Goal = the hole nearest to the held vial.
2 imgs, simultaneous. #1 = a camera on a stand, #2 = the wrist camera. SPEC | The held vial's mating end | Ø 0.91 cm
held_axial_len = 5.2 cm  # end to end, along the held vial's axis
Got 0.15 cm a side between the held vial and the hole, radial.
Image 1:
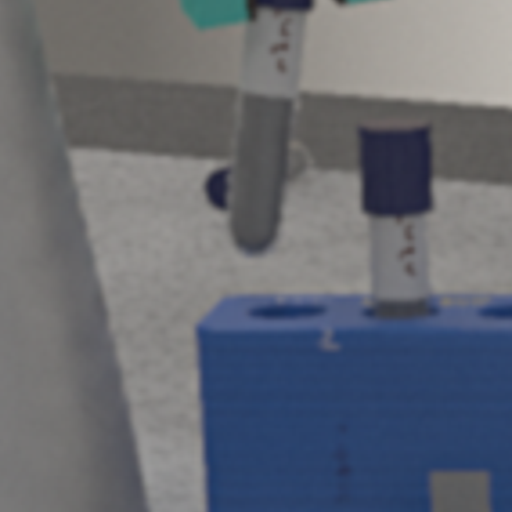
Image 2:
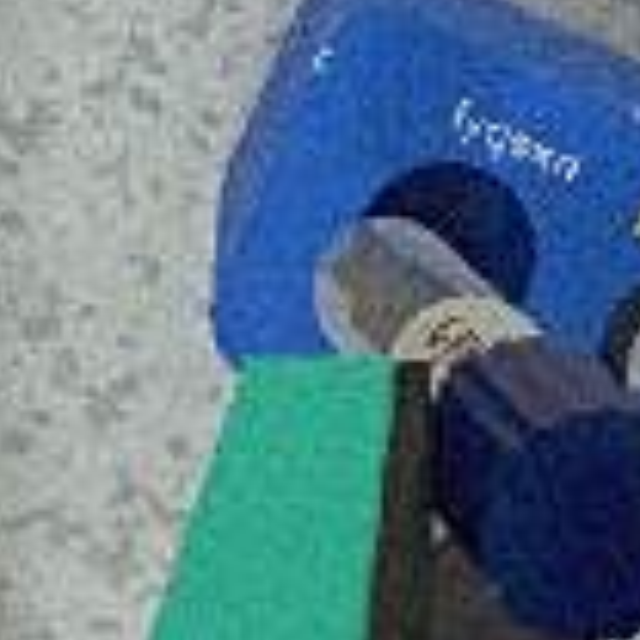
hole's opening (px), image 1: [287, 310]
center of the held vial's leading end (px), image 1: [251, 257]
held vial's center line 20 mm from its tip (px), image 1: [264, 127]
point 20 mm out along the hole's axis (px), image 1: [280, 182]
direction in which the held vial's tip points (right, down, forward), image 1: [-0.14, 0.96, 0.24]
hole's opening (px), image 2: [445, 254]
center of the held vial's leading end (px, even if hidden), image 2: [373, 276]
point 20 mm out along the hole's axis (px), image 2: [468, 327]
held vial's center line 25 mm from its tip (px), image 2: [464, 377]
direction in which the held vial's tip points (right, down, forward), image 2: [-0.26, -0.23, 0.94]
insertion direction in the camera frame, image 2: [-0.11, -0.23, 0.97]
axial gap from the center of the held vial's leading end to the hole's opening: 8.7 mm
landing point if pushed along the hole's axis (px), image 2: [367, 246]
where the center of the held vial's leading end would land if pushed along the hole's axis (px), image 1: [254, 313]
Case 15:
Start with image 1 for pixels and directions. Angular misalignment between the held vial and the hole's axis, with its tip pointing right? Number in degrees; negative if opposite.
-9
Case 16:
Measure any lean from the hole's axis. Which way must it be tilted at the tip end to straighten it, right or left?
right
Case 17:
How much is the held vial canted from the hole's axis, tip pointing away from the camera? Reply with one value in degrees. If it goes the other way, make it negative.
-2
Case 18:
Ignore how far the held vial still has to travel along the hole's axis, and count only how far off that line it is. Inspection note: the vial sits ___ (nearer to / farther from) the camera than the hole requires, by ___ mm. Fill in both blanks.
Nearer to, 0.6 mm
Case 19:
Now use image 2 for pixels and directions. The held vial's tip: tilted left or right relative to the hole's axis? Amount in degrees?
9° left
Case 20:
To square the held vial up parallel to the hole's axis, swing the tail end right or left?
left
